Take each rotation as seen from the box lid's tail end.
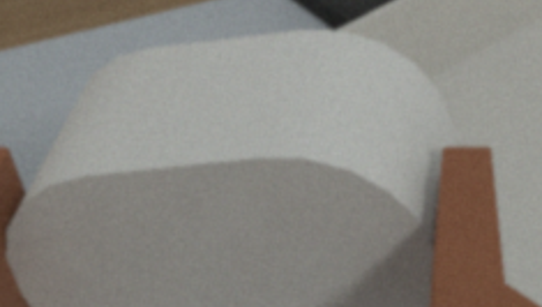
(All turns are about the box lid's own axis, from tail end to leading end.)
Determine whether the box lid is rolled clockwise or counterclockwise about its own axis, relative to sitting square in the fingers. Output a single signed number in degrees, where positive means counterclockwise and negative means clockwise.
9

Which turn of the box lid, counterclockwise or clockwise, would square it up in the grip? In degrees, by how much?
9° clockwise
